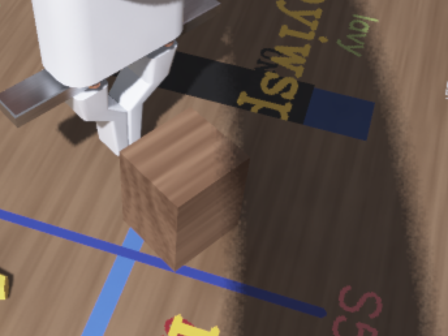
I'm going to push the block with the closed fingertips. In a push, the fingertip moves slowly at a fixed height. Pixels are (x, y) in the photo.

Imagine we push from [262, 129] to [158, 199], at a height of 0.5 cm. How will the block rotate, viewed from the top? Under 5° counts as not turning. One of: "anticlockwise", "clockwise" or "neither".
anticlockwise
